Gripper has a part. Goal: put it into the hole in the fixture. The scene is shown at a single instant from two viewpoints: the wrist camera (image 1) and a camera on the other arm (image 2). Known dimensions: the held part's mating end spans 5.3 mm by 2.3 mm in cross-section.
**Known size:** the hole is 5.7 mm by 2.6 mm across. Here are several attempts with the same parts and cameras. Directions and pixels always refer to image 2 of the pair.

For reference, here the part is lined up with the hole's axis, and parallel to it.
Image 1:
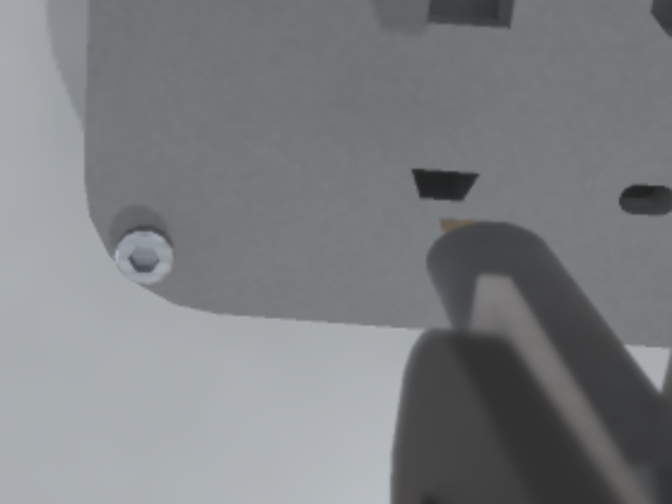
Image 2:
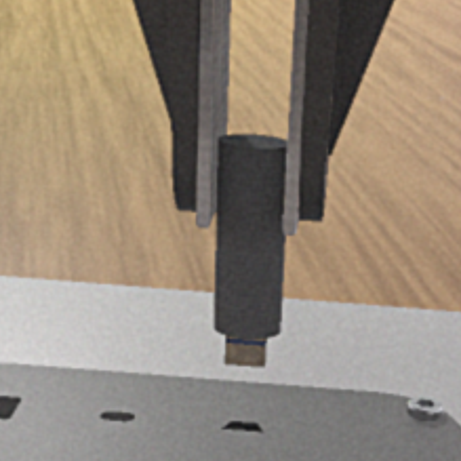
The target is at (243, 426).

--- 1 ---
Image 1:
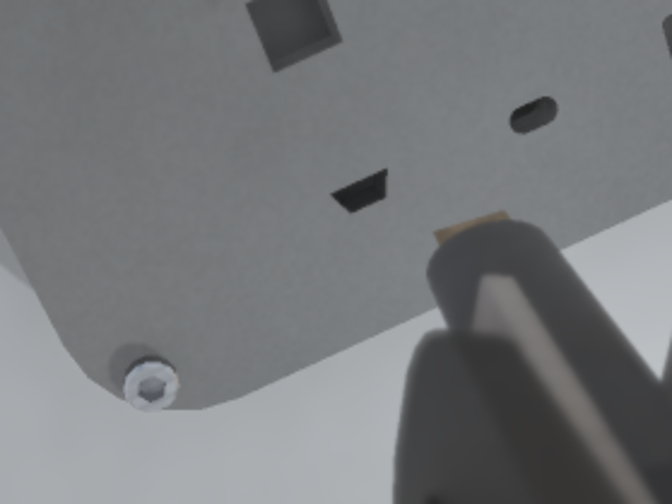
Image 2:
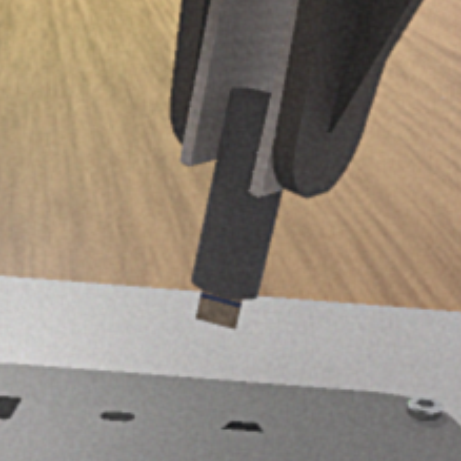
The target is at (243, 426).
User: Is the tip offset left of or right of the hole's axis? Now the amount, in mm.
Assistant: left, 4 mm

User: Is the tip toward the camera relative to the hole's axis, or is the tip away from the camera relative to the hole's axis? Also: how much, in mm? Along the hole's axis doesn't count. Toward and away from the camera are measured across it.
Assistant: 0 mm

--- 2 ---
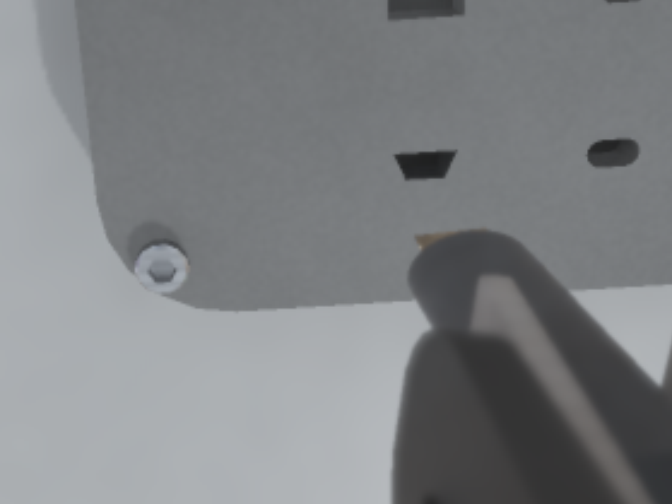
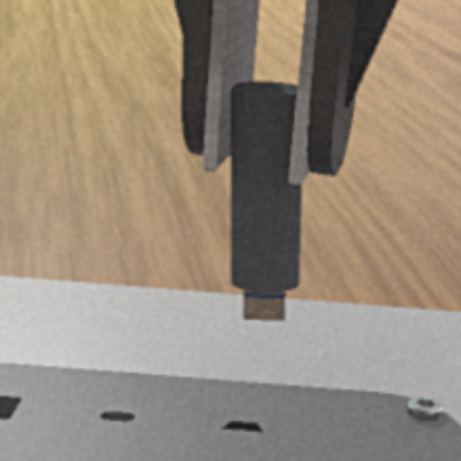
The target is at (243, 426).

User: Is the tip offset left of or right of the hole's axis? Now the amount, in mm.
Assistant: right, 2 mm

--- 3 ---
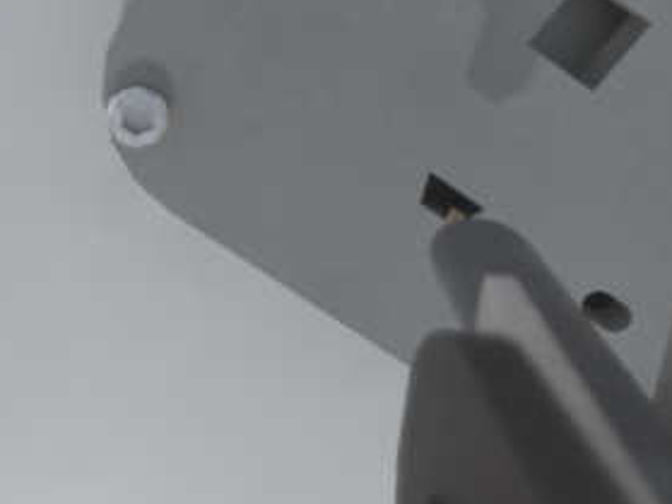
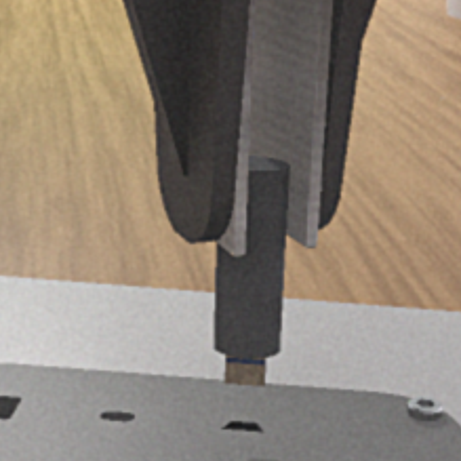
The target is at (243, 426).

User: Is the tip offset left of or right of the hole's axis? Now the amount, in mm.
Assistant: 0 mm

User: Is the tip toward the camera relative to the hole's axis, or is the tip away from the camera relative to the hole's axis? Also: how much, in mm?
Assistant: 0 mm

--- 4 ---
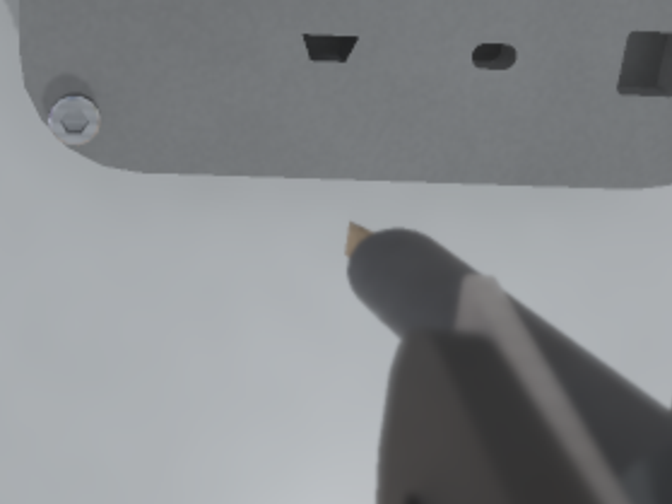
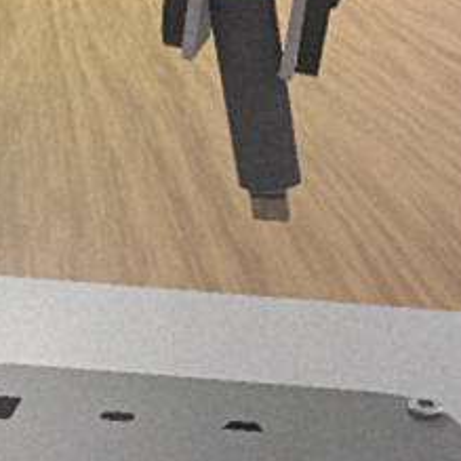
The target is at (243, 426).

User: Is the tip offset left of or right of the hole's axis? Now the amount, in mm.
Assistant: right, 3 mm

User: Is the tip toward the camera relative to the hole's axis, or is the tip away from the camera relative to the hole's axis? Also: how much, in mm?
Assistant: away, 9 mm
